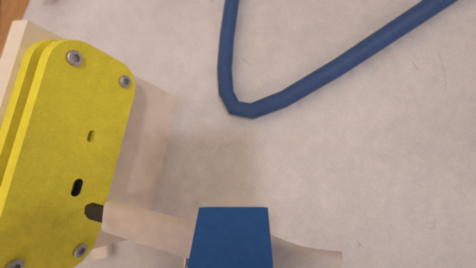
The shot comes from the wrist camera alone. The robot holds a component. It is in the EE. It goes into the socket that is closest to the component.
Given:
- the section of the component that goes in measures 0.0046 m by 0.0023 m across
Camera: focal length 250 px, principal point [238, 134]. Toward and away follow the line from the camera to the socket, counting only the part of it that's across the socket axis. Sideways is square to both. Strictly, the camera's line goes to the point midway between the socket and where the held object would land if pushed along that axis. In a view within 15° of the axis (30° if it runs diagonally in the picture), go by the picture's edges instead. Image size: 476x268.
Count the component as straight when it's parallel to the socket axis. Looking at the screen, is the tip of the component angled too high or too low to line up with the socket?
Too low
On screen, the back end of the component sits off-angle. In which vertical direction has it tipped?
Up
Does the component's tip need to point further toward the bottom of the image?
No
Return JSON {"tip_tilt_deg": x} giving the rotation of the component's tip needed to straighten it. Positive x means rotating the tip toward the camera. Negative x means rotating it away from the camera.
{"tip_tilt_deg": -4}
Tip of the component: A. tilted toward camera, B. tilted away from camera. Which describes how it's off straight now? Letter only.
A
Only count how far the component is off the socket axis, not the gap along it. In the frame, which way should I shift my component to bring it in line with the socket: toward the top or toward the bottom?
top
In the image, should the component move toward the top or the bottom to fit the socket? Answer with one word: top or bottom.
top
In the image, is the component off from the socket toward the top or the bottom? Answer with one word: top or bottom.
bottom
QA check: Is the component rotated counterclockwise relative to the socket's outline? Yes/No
Yes
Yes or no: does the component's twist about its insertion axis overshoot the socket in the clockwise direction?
No
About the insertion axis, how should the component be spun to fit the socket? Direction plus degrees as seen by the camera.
CW 10°
